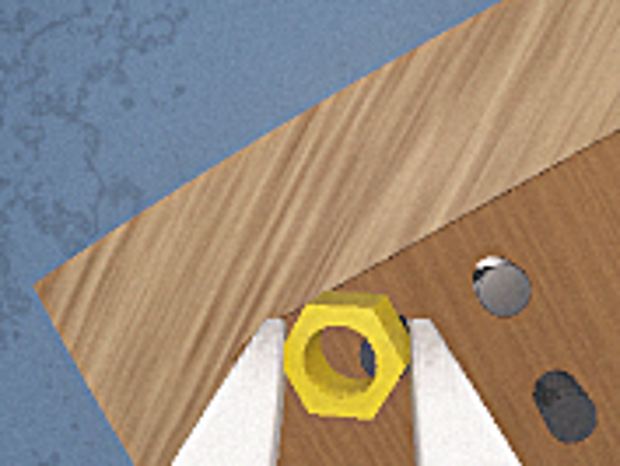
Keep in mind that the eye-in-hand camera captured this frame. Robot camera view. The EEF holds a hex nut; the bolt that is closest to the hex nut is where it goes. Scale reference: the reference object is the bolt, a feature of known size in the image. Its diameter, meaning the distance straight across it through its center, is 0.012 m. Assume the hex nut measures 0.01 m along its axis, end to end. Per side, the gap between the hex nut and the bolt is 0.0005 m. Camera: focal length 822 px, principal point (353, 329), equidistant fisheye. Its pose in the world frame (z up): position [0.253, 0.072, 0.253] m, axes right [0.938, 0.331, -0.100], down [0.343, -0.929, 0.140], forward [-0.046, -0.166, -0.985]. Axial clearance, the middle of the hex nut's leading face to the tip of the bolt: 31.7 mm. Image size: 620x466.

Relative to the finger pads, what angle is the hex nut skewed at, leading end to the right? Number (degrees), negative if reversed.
15
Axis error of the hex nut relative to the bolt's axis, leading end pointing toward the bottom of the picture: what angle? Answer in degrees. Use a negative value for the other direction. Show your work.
Leading end at (355, 344)
10 mm back along its center line: (340, 362)
If it were straight, that would be at (349, 354)
The difference has a component of 8.0 px toward the bottom of the picture
At about 5.94 px/mm, that's 8.0 / 5.94 = 1.3 mm
Its rear end leans asin(1.3 / 10) = 7° that way, so its leading end points toward the top of the picture
So: -7
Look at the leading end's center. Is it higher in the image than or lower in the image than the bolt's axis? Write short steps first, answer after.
Leading end at (355, 344), bolt at (386, 355)
Gap along the axis ≈ 31.7 mm
Pushed straight on, it lands at (369, 321)
Its miss has a component of 34.1 px toward the top of the picture
Scale that way ≈ 4.58 px/mm
Offset = 34.1 / 4.58 = 7.4 mm
So: Higher
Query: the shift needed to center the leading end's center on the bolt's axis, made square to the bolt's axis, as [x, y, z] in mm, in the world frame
[5.8, -5.8, 0.0]
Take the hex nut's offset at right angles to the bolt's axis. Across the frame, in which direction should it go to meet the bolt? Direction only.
right
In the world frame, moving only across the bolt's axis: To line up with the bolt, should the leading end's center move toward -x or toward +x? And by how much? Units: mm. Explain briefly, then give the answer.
Move to the right ≈ 3.6 mm, along [0.94, 0.33, 0.00]
Move toward the bottom of the picture ≈ 7.4 mm, along [0.33, -0.94, 0.00]
x: 3.6 × 0.94 + 7.4 × 0.33 = 5.8 mm
So: 5.8 mm +x
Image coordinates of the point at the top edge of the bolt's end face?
(386, 329)
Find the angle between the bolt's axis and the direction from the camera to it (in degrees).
11
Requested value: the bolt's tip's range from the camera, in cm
17.8 cm
